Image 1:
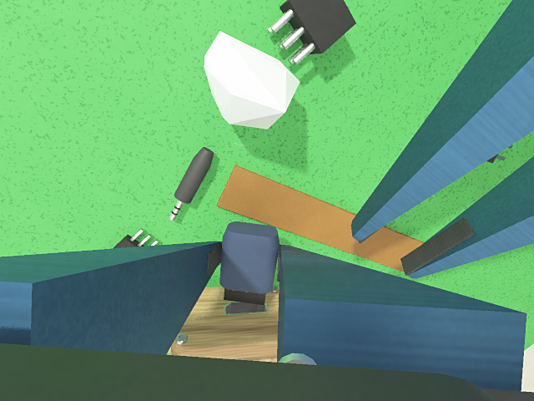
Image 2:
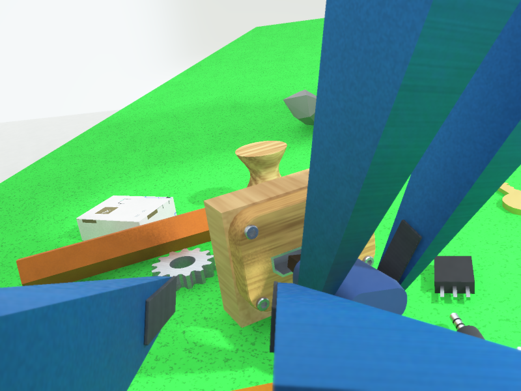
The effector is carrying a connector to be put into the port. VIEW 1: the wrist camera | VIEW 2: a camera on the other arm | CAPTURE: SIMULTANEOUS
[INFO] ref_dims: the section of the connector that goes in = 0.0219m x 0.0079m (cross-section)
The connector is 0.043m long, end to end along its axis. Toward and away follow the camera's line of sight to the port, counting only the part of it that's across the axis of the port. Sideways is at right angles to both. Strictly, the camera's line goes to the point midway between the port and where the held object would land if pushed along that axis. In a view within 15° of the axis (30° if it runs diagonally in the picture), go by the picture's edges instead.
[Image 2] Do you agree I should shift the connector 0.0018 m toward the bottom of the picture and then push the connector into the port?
Not yet. Twist the connector 14.3° anticlockwise, as seen from its rear end. Then make that move, and guide it straight in.
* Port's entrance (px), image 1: [245, 307]
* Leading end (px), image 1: [244, 297]
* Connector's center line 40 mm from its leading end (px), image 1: [251, 233]
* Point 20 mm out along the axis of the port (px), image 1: [248, 278]
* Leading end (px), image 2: [311, 262]
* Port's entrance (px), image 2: [298, 259]
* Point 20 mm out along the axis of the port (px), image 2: [325, 277]
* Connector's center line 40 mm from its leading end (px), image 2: [373, 303]
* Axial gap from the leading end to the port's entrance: 0.0079 m
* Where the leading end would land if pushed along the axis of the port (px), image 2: [300, 255]
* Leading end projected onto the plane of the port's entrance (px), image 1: [243, 309]
